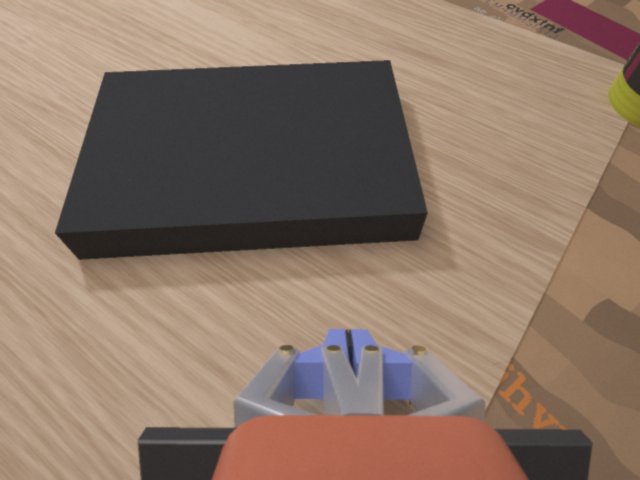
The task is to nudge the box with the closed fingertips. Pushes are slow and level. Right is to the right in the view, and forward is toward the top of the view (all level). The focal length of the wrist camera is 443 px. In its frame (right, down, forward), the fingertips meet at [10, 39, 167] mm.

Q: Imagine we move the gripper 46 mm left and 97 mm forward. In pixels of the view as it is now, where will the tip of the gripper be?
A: [248, 155]

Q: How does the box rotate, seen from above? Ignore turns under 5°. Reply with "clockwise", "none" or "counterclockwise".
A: none

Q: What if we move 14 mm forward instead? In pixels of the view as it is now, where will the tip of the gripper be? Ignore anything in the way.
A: [346, 309]

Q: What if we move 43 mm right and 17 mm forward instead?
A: [454, 303]
